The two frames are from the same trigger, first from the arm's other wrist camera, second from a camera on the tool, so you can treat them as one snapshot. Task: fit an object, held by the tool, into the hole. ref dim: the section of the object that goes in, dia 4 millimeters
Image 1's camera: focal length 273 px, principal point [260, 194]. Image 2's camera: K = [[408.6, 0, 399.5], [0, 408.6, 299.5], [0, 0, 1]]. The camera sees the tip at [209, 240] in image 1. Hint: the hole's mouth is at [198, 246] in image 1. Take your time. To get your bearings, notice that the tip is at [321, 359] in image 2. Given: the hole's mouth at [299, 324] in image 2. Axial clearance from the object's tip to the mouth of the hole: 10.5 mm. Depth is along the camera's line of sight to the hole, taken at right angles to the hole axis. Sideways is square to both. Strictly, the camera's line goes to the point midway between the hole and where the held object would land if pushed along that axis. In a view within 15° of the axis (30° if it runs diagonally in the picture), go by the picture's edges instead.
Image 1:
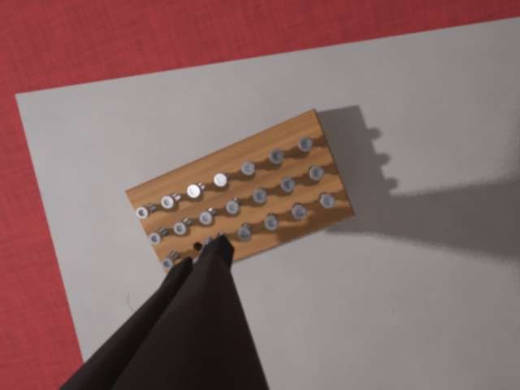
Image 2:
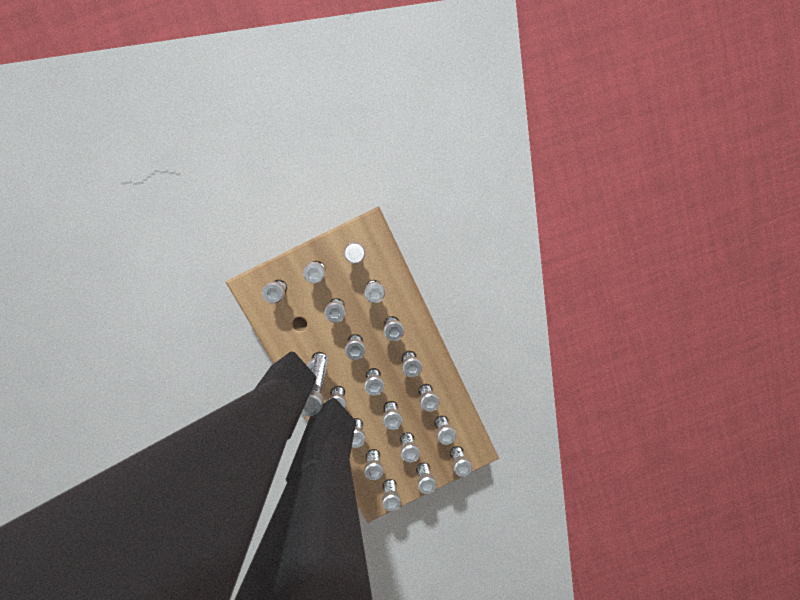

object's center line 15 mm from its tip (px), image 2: [315, 384]
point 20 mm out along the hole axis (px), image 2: [288, 343]
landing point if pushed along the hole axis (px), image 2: [324, 348]
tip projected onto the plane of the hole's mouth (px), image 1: [214, 233]
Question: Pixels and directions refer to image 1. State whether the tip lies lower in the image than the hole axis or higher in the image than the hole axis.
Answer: higher
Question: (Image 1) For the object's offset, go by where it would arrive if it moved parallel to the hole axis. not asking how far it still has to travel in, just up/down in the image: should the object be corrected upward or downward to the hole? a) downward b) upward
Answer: a
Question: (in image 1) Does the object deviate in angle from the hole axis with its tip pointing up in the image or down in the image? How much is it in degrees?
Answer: Unclear from this view: somewhere between 19° up and 16° down. A closer look or another angle would help.
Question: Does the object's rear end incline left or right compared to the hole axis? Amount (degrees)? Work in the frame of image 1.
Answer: Unclear from this view: probably between 8° left and 29° right. A closer look or another angle would help.
